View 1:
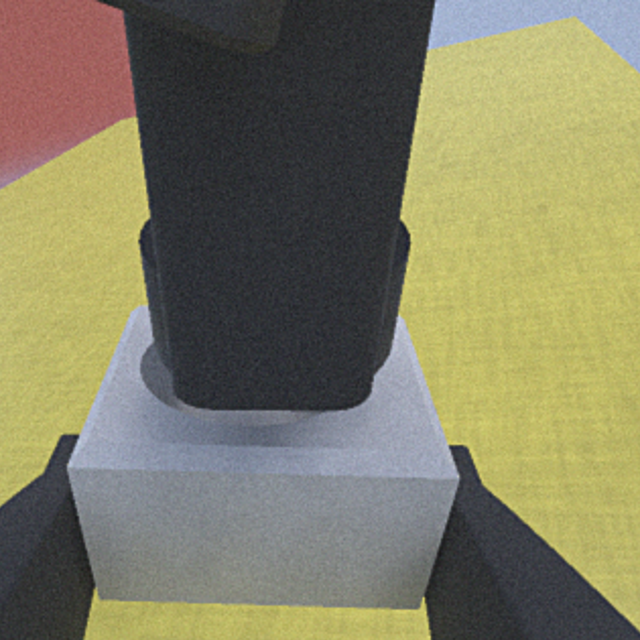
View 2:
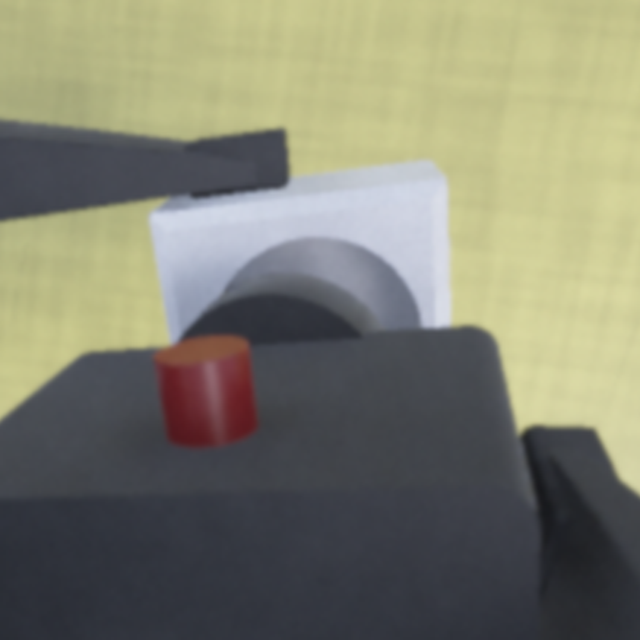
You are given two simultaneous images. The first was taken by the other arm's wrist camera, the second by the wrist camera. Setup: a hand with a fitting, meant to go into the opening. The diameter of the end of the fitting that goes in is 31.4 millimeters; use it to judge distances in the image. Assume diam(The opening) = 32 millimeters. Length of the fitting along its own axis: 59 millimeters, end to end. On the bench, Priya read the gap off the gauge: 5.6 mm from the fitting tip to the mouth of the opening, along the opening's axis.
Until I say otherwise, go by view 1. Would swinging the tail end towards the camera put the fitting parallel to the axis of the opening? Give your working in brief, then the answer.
If it were straight, the fitting would be seen about 63° from end-on
It's seen about 57° from end-on
Its tail end leans 63 - 57 = 6° towards the camera, so its tip points away from the camera
So: no
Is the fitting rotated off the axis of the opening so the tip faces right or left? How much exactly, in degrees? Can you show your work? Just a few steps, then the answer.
Tip at (272, 339)
30 mm back along its center line: (276, 74)
If it were straight, that would be at (282, 68)
The difference has a component of 6.1 px left
At about 10.04 px/mm, that's 6.1 / 10.04 = 0.6 mm
Its tail end leans asin(0.6 / 30) = 1° that way, so its tip points right
So: right, 1°
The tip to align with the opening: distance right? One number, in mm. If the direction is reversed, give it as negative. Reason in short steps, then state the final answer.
Tip at (272, 339), opening at (251, 361)
Gap along the axis ≈ 5.6 mm
Pushed straight in, it lands at (271, 376)
Its miss has a component of 20.2 px right
Scale that way ≈ 7.02 px/mm
Offset = 20.2 / 7.02 = 2.9 mm
So: -2.9
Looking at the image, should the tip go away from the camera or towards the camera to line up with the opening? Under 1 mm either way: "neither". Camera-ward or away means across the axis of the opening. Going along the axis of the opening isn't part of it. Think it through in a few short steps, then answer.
View 1: tip at (272, 339), opening at (251, 361)
View 2: tip at (289, 377), opening at (315, 344)
Let g be the gap along the axis, d the offset away from view 1's camera, and s the offset to the right in view 1
s ≈ 2.9 mm
In view 1 it looks 2.9 mm out along the axis: 0.87 g + 0.49 d - 0.01 s = 2.9
In view 2 it looks -3.4 mm across the axis (right is positive): 0.98 d + 0.18 s = -3.4
Solving: g = 5.6 mm, d = -4.0 mm
So: away
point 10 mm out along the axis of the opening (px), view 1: (252, 295)
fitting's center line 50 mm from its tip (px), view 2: (211, 541)
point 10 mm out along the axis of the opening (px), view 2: (313, 365)
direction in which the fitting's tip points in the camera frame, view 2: [0.21, -0.41, 0.89]
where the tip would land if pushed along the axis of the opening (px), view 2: (291, 365)
